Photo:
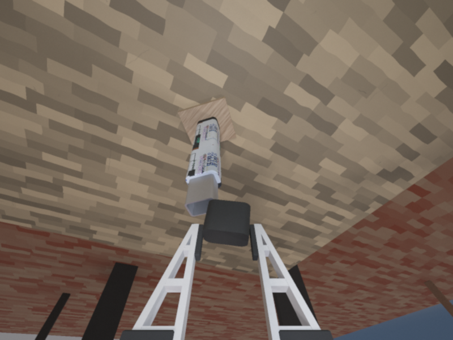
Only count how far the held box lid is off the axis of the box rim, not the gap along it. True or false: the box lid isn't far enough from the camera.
True
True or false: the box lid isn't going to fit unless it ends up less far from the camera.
False
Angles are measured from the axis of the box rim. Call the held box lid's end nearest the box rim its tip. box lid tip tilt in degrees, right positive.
10
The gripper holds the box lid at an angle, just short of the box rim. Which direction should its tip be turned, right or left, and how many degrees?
Left, 10 degrees
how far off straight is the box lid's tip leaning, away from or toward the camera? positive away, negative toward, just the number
-12°
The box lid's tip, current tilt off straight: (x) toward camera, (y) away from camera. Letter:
x
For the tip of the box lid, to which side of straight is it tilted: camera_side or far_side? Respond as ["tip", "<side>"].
["tip", "camera_side"]
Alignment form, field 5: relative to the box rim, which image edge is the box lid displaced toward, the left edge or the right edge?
Right edge
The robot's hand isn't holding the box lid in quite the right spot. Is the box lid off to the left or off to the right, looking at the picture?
It's off to the right.
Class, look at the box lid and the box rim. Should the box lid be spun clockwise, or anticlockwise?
anticlockwise
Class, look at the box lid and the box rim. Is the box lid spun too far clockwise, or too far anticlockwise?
clockwise
